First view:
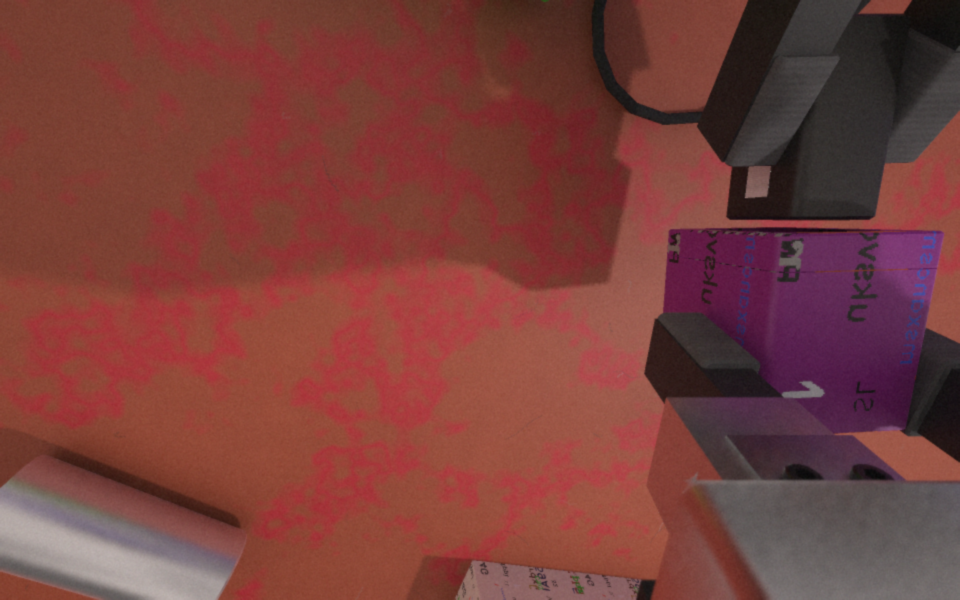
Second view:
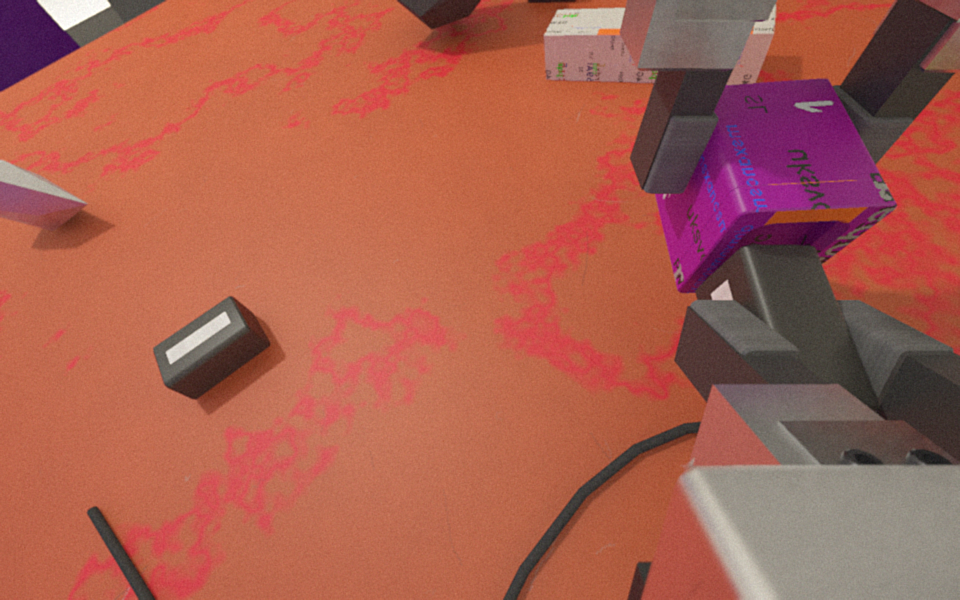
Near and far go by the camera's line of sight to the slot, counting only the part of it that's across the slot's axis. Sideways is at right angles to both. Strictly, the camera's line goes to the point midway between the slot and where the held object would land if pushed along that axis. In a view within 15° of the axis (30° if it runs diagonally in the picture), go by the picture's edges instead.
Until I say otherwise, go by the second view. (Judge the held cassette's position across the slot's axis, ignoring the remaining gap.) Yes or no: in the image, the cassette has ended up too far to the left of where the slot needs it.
Yes
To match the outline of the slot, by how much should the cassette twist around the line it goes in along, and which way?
Anticlockwise, 5°.
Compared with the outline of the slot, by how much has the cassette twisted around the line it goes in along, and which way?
Clockwise, 5°.
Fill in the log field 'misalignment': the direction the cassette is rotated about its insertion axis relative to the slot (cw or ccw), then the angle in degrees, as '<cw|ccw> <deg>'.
cw 5
